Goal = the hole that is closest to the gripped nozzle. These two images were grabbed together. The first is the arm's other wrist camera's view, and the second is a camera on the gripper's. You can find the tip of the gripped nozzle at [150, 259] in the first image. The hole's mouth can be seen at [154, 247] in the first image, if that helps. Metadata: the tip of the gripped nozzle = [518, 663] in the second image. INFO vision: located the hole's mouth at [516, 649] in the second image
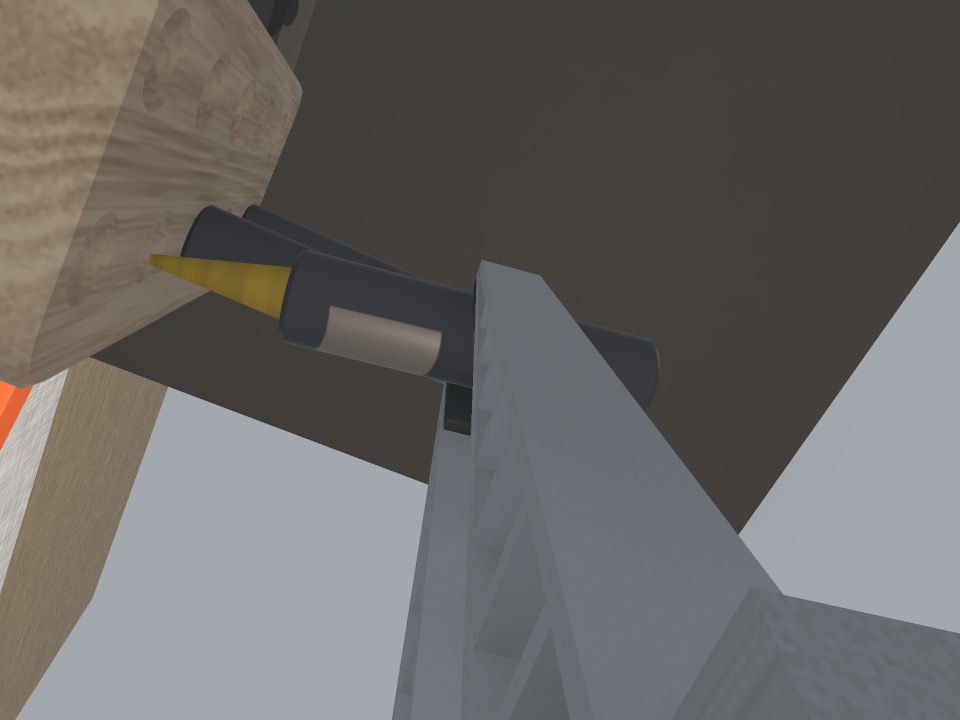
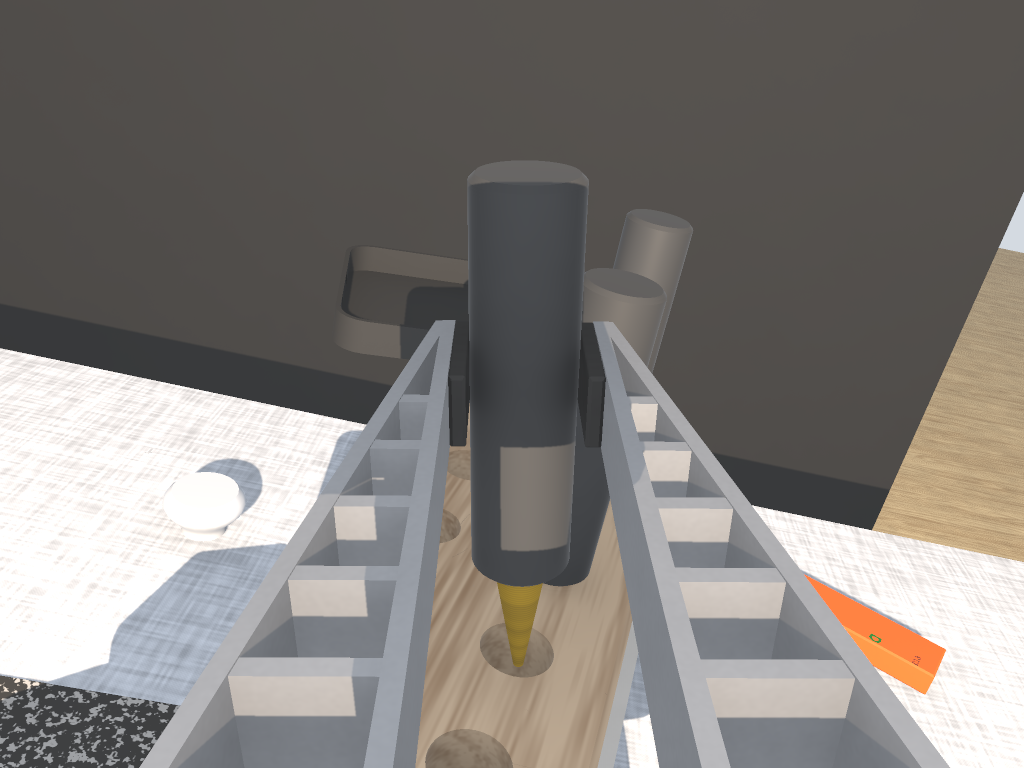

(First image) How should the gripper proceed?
Swing the gripped nozzle's rear end 8.7° toward the bottom of the picture and 5.2° away from the viewer, pivoting on its tip. Move the gripped nozzle 2 mm toward the top of the picture and 5 mm away from the viewer. Then slide it straight in.
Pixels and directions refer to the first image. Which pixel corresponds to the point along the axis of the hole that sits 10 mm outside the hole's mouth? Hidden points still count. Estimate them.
[207, 269]
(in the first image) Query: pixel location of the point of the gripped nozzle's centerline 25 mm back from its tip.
[291, 294]
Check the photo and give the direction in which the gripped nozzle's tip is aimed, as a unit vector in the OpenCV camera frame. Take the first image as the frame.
[-0.96, -0.24, -0.13]
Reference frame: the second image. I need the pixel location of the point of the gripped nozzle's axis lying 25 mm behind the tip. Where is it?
[520, 557]
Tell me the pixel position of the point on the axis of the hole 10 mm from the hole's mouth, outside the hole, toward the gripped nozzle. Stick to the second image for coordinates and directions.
[526, 609]
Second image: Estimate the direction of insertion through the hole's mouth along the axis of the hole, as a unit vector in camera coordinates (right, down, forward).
[-0.19, 0.88, 0.43]
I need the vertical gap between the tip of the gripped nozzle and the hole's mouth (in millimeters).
1 mm
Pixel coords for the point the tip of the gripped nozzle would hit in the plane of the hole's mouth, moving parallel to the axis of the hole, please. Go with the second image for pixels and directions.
[516, 668]
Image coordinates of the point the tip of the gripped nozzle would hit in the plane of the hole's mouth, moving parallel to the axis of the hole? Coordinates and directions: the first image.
[143, 256]
